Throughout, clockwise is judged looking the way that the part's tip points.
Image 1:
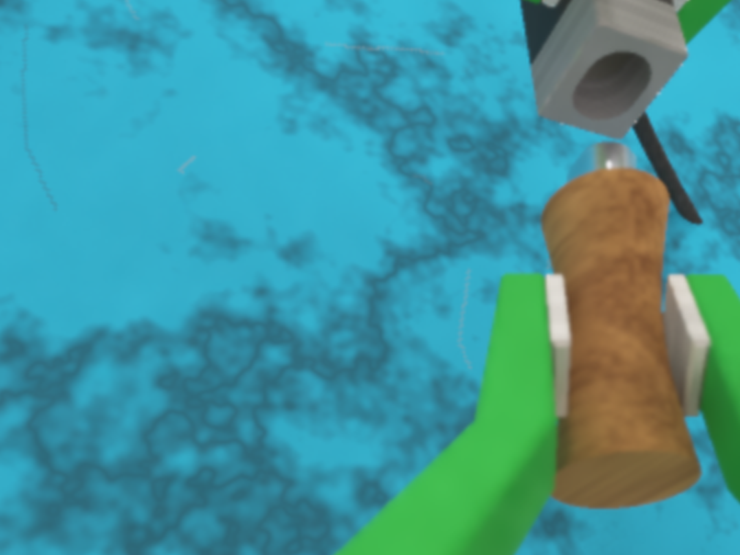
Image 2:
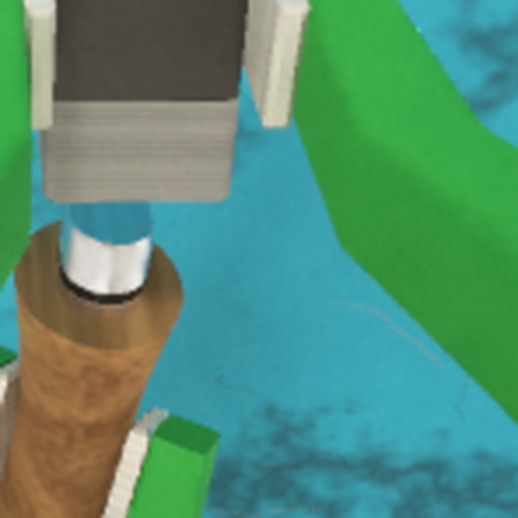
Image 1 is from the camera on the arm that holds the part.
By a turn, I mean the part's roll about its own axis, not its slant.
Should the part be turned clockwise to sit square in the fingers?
no
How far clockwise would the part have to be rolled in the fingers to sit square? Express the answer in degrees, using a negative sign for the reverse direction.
-26
